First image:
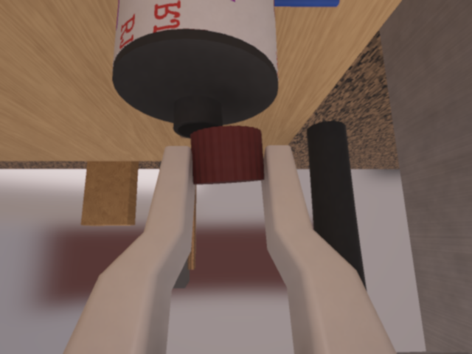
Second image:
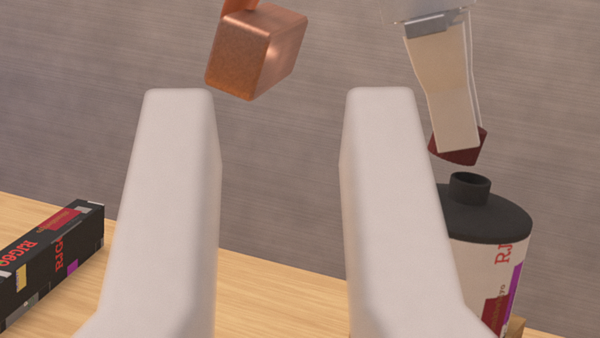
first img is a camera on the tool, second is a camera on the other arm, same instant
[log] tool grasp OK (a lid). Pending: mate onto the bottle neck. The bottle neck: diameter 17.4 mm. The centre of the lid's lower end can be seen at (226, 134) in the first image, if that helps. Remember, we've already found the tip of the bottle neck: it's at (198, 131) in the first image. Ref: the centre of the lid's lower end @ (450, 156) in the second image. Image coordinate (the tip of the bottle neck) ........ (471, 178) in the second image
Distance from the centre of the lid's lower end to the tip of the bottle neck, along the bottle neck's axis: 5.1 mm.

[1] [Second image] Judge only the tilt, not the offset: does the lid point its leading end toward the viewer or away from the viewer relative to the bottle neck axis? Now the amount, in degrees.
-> Toward, 3 degrees
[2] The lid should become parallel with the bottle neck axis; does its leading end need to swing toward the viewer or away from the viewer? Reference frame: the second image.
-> Away
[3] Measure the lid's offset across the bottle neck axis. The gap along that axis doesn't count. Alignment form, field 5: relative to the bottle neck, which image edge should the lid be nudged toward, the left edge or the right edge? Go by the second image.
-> Right edge
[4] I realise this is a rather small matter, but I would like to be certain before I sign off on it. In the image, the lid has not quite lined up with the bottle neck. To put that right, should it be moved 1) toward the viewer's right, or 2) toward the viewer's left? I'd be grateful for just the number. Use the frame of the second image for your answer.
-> 1
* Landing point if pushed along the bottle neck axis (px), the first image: (225, 119)
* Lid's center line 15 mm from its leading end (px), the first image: (229, 182)
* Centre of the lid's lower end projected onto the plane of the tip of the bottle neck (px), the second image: (448, 166)
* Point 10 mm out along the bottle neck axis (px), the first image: (197, 158)
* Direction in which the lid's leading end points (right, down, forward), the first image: [-0.07, -1.00, 0.05]
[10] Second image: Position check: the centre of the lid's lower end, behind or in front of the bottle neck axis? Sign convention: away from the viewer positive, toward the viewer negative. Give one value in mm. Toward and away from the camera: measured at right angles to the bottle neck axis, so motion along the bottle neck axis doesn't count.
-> 9.9
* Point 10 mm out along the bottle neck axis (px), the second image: (475, 156)
